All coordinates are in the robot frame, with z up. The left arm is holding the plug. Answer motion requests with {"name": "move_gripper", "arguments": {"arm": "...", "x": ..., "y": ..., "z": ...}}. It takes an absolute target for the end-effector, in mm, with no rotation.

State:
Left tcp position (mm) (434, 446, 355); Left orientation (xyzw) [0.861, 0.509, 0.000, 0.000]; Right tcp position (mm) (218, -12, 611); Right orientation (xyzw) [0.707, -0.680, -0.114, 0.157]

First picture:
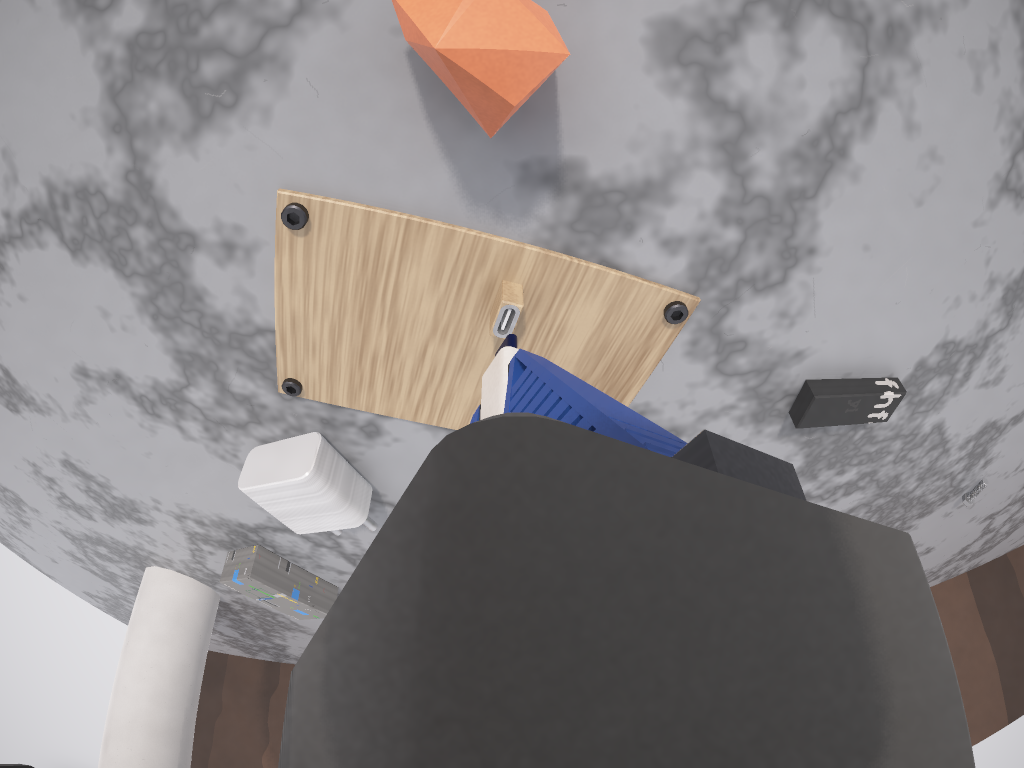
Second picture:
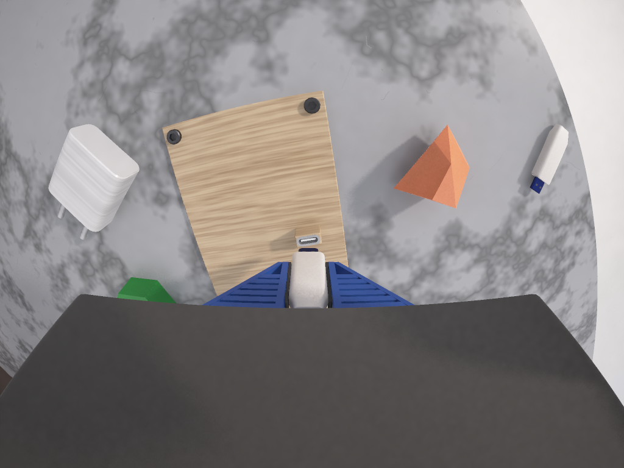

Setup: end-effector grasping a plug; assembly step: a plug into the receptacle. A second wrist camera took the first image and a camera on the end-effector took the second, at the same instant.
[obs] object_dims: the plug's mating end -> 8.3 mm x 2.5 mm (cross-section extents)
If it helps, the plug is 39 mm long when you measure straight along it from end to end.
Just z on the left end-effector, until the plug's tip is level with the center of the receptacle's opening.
{"name": "move_gripper", "arguments": {"arm": "left", "x": 434, "y": 446, "z": 346}}
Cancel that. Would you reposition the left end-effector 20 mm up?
{"name": "move_gripper", "arguments": {"arm": "left", "x": 434, "y": 446, "z": 375}}
